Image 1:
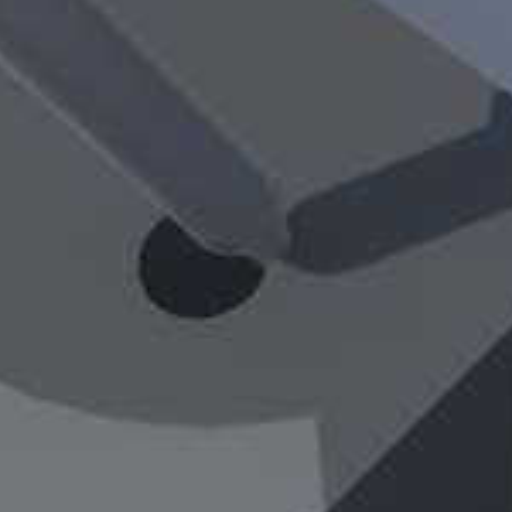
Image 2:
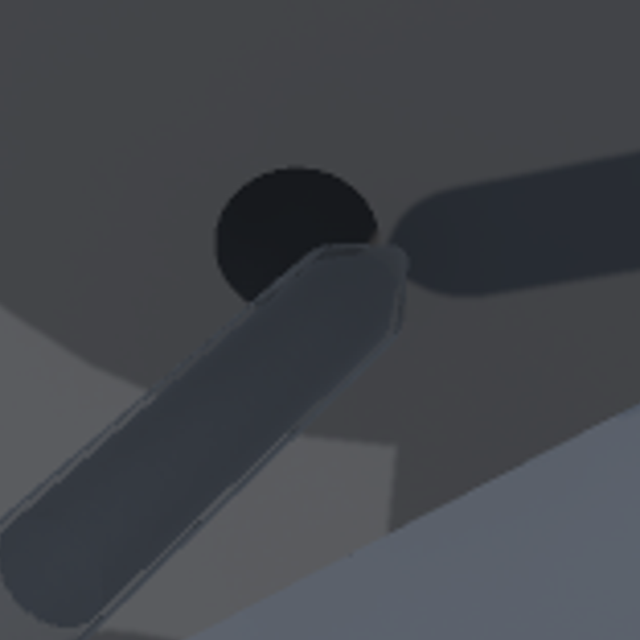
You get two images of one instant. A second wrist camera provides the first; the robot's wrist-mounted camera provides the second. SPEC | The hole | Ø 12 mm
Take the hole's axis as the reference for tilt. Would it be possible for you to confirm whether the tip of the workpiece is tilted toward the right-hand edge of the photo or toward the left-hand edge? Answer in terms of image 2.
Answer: It is tilted toward the right-hand edge.
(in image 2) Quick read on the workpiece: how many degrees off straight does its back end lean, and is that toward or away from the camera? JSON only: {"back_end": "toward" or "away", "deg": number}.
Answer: {"back_end": "away", "deg": 2}
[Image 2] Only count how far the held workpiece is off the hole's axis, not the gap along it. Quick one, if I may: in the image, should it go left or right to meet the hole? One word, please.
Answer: left
